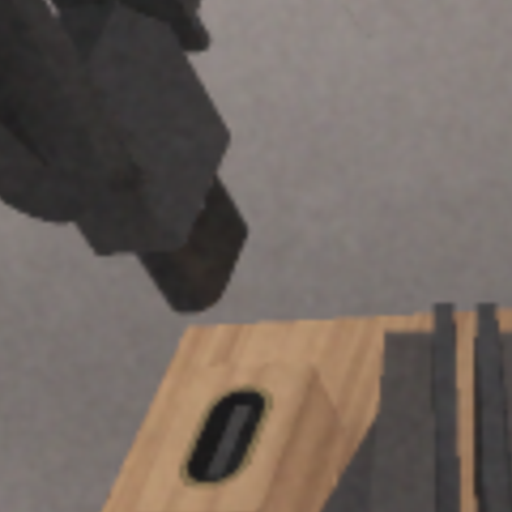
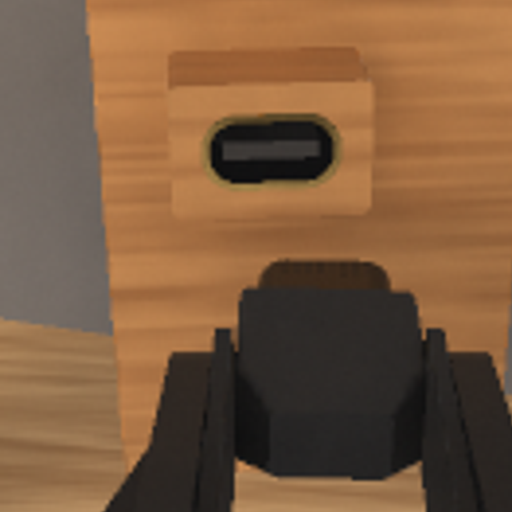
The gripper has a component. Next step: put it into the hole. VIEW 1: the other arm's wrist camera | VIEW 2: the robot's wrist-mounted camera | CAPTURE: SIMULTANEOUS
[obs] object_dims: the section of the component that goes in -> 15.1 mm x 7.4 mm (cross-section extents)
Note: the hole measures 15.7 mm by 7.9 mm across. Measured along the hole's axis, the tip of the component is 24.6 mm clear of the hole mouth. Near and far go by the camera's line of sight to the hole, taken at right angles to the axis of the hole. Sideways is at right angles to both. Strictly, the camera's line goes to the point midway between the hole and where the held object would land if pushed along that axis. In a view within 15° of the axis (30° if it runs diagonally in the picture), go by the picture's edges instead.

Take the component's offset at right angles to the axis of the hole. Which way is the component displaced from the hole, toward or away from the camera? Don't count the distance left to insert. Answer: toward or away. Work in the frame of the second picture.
away
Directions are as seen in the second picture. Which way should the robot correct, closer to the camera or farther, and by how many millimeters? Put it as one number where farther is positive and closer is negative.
-7.5 mm
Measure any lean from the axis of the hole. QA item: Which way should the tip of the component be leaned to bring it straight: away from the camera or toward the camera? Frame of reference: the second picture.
The tip should be leaned 2.0° toward the camera.
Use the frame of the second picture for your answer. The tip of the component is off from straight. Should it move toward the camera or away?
toward
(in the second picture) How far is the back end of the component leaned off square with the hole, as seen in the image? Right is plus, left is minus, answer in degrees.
-4.5°
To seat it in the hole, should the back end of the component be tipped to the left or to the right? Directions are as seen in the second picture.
right
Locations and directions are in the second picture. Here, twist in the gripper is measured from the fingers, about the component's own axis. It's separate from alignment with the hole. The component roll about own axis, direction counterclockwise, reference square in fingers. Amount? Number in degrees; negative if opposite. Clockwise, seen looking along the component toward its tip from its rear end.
-1.7
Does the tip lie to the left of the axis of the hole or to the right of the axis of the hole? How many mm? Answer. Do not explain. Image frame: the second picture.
2.9 mm right
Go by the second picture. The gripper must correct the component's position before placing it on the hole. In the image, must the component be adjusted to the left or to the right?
To the left
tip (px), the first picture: (209, 266)
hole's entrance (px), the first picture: (226, 435)
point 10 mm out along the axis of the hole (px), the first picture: (195, 381)
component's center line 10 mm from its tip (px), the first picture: (172, 206)
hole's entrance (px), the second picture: (271, 152)
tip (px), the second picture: (324, 288)
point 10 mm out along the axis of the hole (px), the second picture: (277, 183)
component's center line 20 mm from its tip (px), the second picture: (327, 374)
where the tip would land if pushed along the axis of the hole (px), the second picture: (305, 202)
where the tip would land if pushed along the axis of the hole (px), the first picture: (284, 410)
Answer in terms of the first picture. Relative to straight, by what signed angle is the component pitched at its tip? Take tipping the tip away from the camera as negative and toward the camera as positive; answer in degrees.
-3.1°
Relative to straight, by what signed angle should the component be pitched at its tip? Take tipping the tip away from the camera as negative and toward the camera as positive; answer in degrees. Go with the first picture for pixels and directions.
+3.1°
